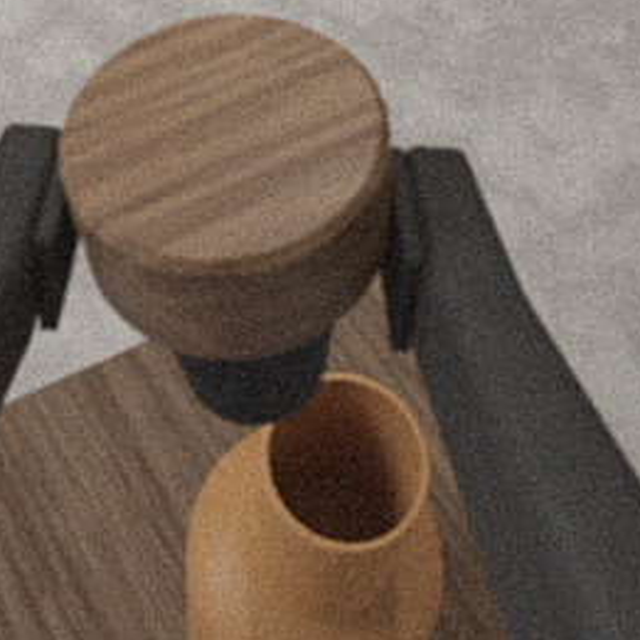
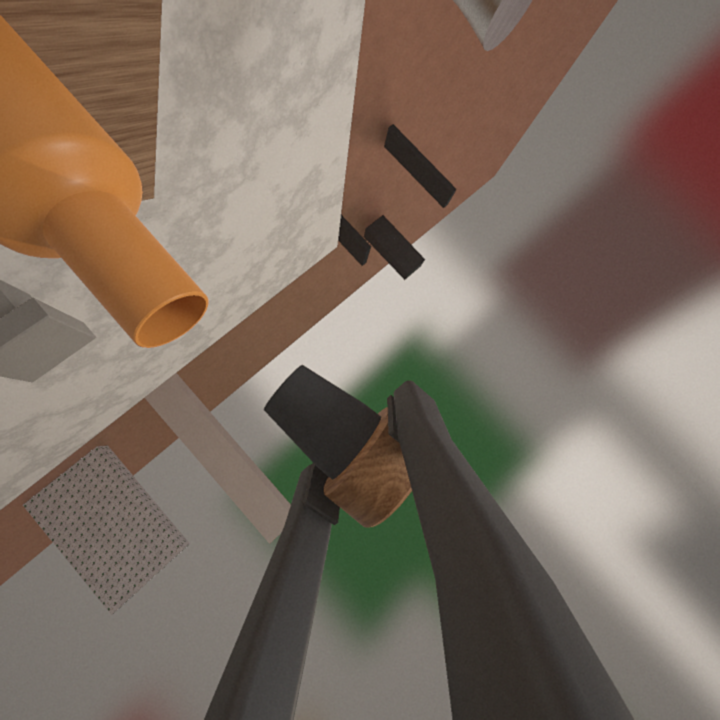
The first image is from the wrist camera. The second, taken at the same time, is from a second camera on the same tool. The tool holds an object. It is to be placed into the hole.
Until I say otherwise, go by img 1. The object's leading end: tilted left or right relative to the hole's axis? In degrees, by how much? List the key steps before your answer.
Leading end at [255, 355]
30 mm back along its center line: [235, 214]
If it were straight, that would be at [267, 240]
The difference has a component of 38.2 px left
At about 9.34 px/mm, that's 38.2 / 9.34 = 4.1 mm
Its rear end leans asin(4.1 / 30) = 8° that way, so its leading end points right
Answer: 8 deg right

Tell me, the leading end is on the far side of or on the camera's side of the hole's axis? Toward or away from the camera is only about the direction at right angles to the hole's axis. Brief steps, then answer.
Img 1: leading end at [255, 355], hole at [344, 457]
Img 2: leading end at [283, 387], hole at [174, 321]
Let g be the gap along the axis, d the offset away from img 1's camera, and s the offset to the right in img 1
s ≈ -15.1 mm
In img 1 it looks 6.8 mm out along the axis: 0.32 g + 0.94 d + 0.12 s = 6.8
In img 2 it looks 33.3 mm out along the axis: 0.9 g + 0.39 d + 0.18 s = 33.3
Solving: g = 42.3 mm, d = -5.2 mm
Answer: camera's side

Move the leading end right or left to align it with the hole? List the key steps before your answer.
Leading end at [255, 355], hole at [344, 457]
Gap along the axis ≈ 42.3 mm
Pushed straight in, it lands at [243, 465]
Its miss has a component of 97.7 px left
Scale that way ≈ 6.47 px/mm
Offset = 97.7 / 6.47 = 15.1 mm
Answer: right

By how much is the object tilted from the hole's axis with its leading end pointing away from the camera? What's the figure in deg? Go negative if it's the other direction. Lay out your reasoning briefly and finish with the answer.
Leading end at [255, 355]
30 mm back along its center line: [235, 214]
If it were straight, that would be at [267, 240]
The difference has a component of 18.4 px away from the camera
At about 8.46 px/mm, that's 18.4 / 8.46 = 2.2 mm
Its rear end leans asin(2.2 / 30) = 4° that way, so its leading end points towards the camera
Answer: -4
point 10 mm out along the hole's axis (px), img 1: [351, 435]
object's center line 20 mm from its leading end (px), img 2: [334, 428]
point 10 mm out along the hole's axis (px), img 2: [193, 343]
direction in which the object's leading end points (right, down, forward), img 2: [-0.77, -0.63, 0.01]
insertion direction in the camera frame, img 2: [-0.67, -0.74, 0.06]
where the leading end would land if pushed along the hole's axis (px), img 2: [194, 287]
